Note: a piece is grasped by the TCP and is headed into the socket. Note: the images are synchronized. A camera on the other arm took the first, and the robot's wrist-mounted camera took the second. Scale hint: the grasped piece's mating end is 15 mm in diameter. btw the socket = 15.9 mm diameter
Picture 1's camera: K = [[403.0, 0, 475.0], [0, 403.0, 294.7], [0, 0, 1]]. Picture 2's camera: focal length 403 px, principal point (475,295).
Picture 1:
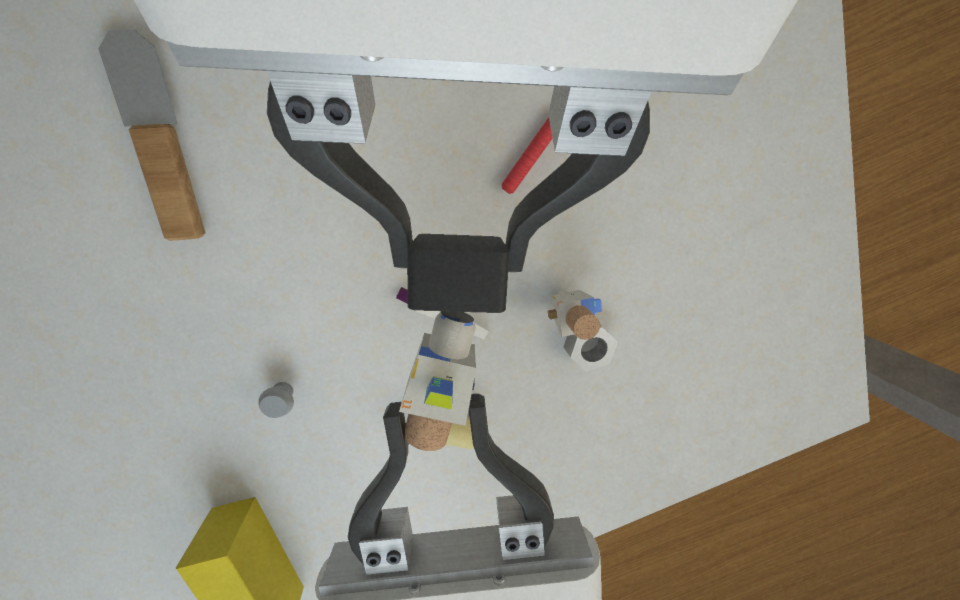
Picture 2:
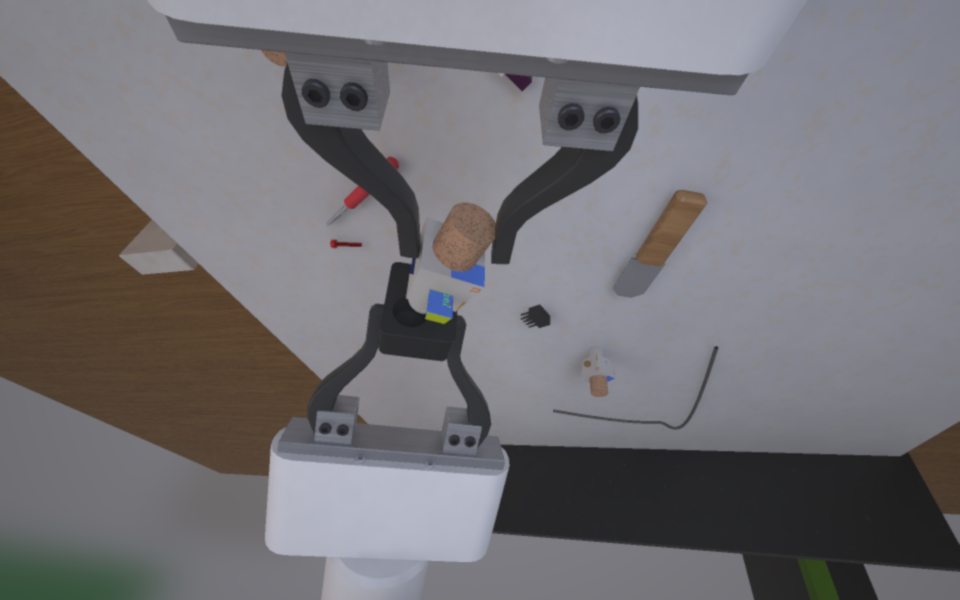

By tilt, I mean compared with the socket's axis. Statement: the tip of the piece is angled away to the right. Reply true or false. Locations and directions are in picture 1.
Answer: true

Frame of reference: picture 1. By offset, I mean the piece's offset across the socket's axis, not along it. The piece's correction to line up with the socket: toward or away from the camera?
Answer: Toward

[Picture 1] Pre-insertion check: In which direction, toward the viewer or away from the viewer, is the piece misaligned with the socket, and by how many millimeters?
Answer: Away from the viewer, 2.0 mm

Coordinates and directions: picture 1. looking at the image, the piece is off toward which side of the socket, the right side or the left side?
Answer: the left side
